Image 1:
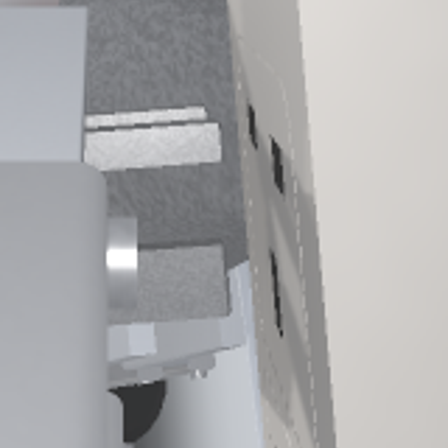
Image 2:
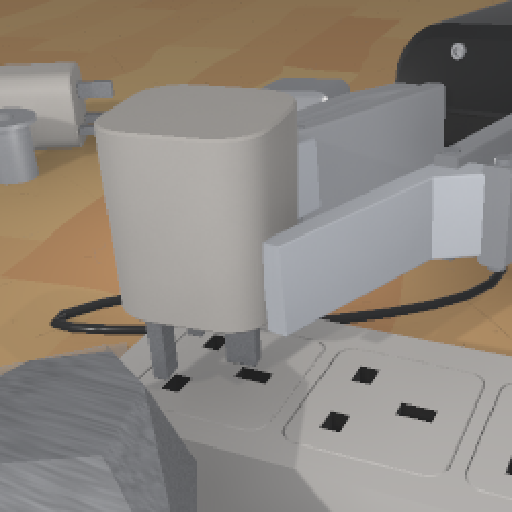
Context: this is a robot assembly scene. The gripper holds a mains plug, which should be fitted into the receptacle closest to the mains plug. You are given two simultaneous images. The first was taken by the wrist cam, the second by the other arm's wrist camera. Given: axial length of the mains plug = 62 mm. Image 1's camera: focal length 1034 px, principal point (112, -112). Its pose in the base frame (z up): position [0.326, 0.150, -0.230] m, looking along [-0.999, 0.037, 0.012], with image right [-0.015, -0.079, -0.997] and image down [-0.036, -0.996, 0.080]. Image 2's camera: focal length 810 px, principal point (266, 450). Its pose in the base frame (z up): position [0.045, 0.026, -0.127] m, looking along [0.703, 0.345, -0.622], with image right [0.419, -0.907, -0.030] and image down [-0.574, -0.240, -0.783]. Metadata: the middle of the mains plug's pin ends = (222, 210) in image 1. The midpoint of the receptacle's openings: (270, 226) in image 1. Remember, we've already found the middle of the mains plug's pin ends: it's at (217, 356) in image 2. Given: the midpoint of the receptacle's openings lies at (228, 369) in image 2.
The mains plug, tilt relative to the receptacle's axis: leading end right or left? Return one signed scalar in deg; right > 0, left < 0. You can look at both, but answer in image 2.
0
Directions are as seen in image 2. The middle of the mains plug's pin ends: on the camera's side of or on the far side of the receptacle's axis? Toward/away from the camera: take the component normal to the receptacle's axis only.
camera's side
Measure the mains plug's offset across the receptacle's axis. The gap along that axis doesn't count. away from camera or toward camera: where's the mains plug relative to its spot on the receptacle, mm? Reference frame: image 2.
toward camera, 1.9 mm
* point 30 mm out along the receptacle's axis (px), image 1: (11, 246)
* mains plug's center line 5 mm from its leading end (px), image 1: (179, 213)
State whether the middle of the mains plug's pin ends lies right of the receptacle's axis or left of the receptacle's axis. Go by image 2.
left
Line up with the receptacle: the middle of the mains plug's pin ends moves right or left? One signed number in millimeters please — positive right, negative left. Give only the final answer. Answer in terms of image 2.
+2.7
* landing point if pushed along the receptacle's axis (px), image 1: (266, 207)
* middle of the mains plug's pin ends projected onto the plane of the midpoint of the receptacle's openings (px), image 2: (218, 373)
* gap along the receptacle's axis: 5.2 mm
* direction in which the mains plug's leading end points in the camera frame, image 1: [1.00, -0.08, -0.01]
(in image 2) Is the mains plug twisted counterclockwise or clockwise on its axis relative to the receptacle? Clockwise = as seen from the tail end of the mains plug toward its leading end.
counterclockwise
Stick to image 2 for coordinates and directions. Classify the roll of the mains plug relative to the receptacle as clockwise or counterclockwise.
counterclockwise
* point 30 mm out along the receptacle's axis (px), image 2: (221, 264)
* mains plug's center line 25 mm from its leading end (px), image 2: (210, 268)
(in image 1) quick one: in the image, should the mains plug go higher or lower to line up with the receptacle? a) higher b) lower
b
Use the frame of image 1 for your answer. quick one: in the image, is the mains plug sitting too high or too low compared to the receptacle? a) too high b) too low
a
